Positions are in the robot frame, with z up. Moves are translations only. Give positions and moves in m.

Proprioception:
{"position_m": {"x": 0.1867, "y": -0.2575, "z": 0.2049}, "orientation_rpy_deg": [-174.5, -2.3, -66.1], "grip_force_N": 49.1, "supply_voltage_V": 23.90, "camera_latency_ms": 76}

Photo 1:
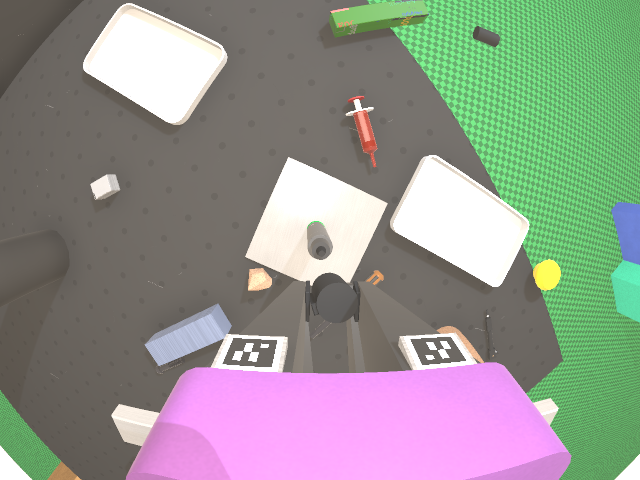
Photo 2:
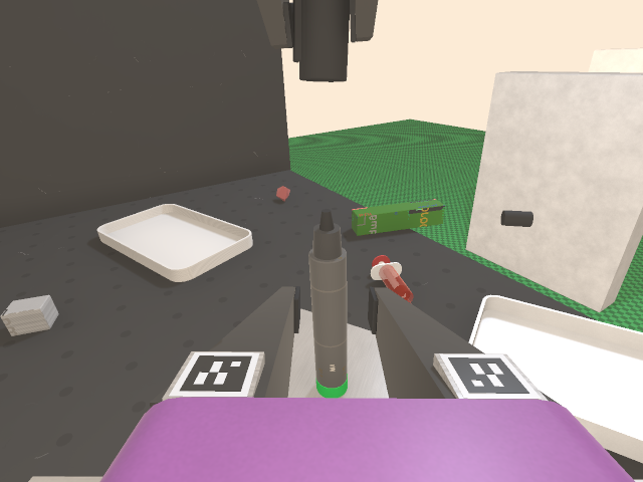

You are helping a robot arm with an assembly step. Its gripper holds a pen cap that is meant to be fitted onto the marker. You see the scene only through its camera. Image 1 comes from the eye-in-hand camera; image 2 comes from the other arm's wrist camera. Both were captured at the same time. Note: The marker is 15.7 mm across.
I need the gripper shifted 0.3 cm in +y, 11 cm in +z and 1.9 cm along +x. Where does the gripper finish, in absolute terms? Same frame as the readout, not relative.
{"x": 0.2057, "y": -0.2545, "z": 0.3149}
